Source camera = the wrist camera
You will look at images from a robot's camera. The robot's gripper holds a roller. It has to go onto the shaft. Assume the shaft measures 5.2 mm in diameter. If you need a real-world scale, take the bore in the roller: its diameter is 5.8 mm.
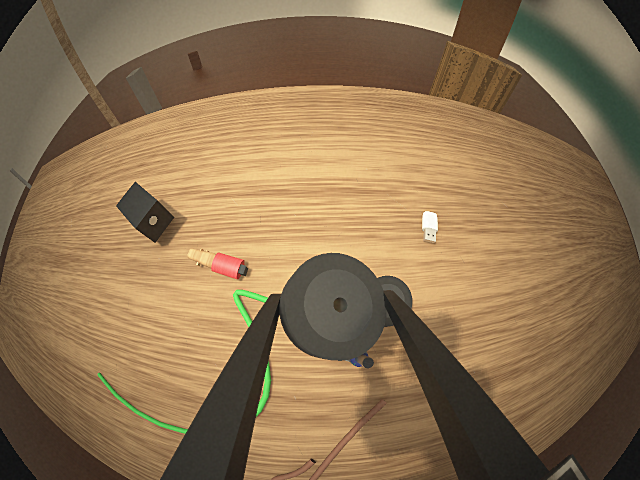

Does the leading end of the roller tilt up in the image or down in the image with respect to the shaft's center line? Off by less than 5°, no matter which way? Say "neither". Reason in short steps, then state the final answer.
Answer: Leading end at (327, 309)
10 mm back along its center line: (337, 306)
If it were straight, that would be at (328, 307)
The difference has a component of 0.9 px up in the image
At about 2.54 px/mm, that's 0.9 / 2.54 = 0.4 mm
Its back end leans asin(0.4 / 10) = 2° that way, so its leading end points down in the image
Answer: neither

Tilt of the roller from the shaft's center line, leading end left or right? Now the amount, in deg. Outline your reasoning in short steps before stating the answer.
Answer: Leading end at (327, 309)
10 mm back along its center line: (337, 306)
If it were straight, that would be at (328, 307)
The difference has a component of 8.3 px right
At about 2.59 px/mm, that's 8.3 / 2.59 = 3.2 mm
Its back end leans asin(3.2 / 10) = 19° that way, so its leading end points left
Answer: left, 19°

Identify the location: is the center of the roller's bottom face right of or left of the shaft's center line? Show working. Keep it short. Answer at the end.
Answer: Leading end at (327, 309), shaft at (368, 362)
Gap along the axis ≈ 6.7 mm
Pushed straight on, it lands at (327, 311)
Its miss has a component of 40.2 px left
Scale that way ≈ 2.21 px/mm
Offset = 40.2 / 2.21 = 18.2 mm
Answer: left

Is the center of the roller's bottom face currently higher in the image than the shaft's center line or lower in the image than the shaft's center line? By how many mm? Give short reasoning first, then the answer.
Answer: Leading end at (327, 309), shaft at (368, 362)
Gap along the axis ≈ 6.7 mm
Pushed straight on, it lands at (327, 311)
Its miss has a component of 53.3 px up in the image
Scale that way ≈ 2.17 px/mm
Offset = 53.3 / 2.17 = 24.6 mm
Answer: higher, 24.6 mm

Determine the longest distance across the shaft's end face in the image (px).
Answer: 12 px

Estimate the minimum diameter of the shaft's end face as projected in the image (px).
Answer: 11 px

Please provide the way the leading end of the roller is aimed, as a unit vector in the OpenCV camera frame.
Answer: [-0.32, 0.41, 0.85]

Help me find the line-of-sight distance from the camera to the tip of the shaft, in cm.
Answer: 10.9 cm

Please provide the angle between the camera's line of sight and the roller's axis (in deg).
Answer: 22°

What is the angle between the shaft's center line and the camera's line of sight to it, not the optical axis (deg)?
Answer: 14°

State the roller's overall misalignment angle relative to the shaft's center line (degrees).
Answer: 19°
